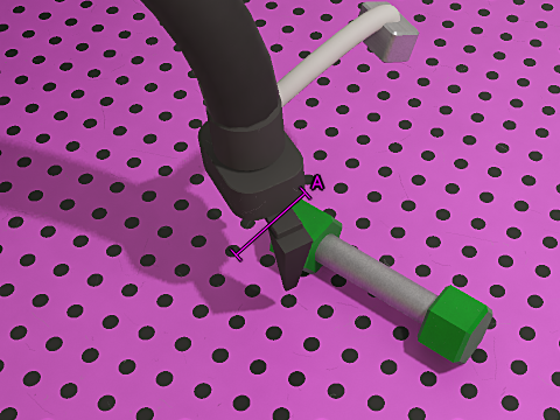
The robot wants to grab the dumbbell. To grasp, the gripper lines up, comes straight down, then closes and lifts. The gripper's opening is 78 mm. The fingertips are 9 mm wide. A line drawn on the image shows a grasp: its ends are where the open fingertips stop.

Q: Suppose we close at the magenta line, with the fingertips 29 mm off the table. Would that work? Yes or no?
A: No
